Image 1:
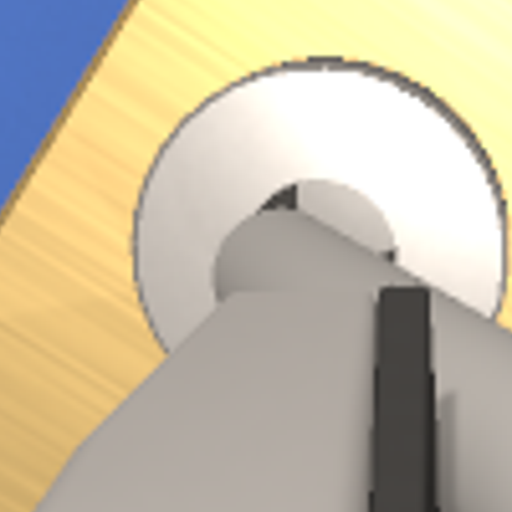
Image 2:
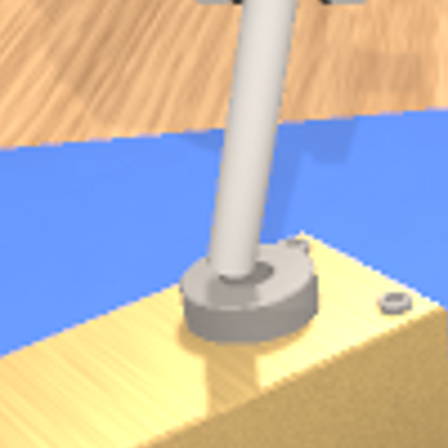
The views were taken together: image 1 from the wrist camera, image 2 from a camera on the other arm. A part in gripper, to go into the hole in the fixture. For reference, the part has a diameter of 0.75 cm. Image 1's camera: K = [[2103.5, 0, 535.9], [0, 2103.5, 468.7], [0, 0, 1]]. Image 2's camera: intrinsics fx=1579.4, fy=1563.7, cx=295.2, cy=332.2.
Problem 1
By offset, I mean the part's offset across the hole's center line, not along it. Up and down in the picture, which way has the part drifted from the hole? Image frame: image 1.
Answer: Down
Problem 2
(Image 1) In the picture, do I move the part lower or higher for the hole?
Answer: Move it higher in the picture.
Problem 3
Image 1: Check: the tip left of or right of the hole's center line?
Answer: left
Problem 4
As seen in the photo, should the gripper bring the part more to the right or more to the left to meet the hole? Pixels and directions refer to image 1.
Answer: It should bring it more to the right.
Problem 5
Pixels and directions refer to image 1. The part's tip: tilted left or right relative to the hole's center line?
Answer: left
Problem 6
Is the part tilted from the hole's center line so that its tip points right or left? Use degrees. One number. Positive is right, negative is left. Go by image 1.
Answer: -16.7
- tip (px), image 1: x=280, y=276
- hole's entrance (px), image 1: x=320, y=255
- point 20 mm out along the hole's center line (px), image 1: x=282, y=313
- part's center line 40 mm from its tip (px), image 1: x=476, y=425
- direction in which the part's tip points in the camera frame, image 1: [-0.30, -0.23, 0.93]
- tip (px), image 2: x=231, y=263
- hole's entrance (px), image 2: x=247, y=273
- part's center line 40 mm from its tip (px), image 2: x=266, y=27
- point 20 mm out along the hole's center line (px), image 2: x=228, y=155
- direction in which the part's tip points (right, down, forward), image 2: [-0.15, 0.80, 0.58]
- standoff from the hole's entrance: 2.2 mm
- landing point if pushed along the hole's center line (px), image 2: x=233, y=275
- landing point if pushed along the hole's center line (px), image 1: x=284, y=270
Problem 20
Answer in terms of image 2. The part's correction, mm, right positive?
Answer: 2.2 mm
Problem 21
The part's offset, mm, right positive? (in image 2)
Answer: -2.2 mm
